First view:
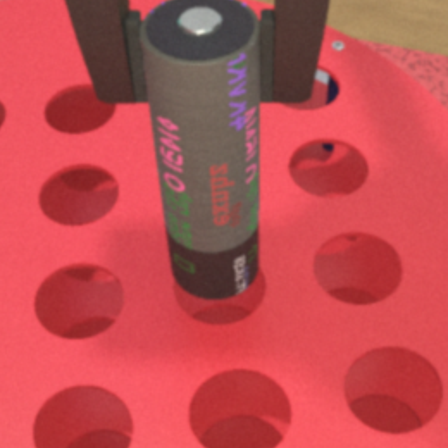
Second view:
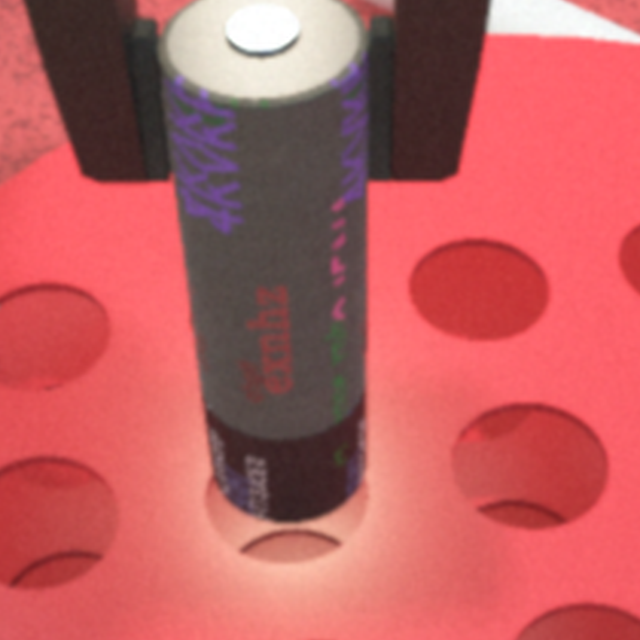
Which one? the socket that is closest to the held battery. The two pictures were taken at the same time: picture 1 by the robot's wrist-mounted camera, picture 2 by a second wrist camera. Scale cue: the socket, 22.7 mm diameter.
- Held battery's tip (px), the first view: (215, 264)
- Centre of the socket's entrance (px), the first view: (219, 285)
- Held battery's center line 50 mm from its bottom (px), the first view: (204, 109)
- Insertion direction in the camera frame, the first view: [-0.02, 0.75, 0.66]
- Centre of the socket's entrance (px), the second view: (286, 495)
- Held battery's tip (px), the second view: (289, 461)
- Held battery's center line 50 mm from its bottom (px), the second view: (271, 187)
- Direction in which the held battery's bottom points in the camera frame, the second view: [-0.02, 0.75, 0.66]
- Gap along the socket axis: 8.7 mm
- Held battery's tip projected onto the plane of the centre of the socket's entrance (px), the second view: (292, 497)
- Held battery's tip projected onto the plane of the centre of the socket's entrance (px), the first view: (216, 284)

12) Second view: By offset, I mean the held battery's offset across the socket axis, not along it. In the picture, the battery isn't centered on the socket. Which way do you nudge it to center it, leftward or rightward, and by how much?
Leftward, 0.7 mm

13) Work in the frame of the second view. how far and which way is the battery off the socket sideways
0.7 mm right

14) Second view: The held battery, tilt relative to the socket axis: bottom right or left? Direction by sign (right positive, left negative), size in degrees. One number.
0

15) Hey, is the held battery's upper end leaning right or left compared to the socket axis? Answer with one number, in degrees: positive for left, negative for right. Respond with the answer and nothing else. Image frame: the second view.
0
